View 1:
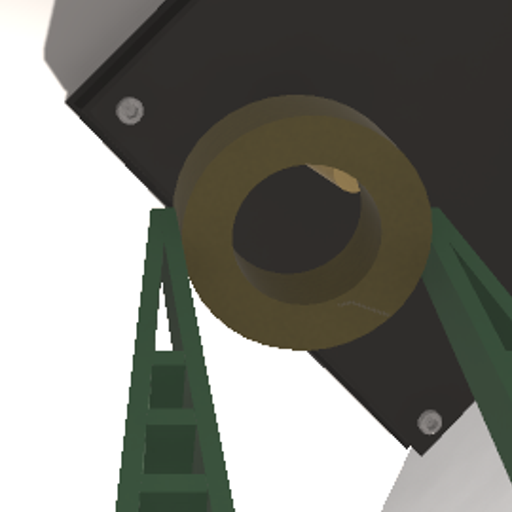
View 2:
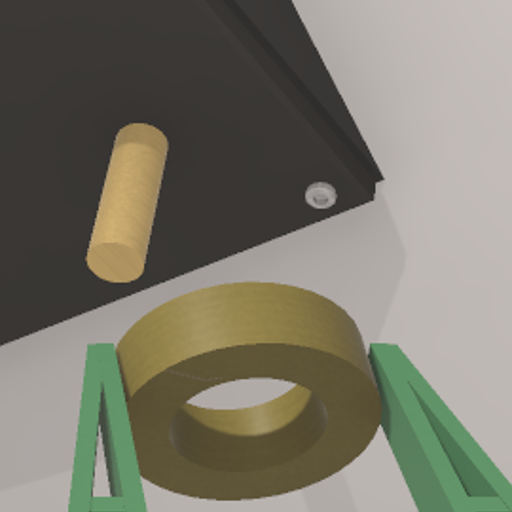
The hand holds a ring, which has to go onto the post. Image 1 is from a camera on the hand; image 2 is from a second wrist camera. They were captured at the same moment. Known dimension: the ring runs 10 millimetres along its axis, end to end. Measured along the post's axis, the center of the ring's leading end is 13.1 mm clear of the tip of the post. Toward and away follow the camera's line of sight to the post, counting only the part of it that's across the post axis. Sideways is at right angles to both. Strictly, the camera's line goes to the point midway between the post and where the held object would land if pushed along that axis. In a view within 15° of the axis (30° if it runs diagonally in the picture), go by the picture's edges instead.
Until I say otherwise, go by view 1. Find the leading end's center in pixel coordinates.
(290, 207)
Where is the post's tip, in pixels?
(357, 167)
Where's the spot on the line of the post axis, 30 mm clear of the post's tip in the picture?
(480, 243)
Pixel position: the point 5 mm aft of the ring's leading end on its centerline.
(298, 222)
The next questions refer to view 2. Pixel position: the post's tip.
(115, 262)
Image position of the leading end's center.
(235, 364)
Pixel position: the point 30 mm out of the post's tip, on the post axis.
(74, 443)
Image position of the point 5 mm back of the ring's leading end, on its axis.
(241, 396)
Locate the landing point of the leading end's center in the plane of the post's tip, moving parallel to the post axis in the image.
(244, 288)
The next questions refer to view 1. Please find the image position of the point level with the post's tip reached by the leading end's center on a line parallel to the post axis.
(248, 176)
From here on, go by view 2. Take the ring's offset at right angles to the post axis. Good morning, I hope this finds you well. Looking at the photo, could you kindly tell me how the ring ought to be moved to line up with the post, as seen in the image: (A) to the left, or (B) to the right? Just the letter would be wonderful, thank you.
A
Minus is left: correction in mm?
-17.5 mm
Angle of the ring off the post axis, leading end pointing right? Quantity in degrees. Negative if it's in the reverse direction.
-15
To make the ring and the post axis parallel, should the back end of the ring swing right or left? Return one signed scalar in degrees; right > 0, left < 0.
-15
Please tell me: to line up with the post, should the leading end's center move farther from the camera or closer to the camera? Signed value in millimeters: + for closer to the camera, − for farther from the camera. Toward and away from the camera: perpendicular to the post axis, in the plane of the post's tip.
0.2
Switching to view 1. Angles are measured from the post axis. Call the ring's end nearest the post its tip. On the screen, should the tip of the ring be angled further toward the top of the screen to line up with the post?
No
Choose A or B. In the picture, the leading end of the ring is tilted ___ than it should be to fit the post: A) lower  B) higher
B
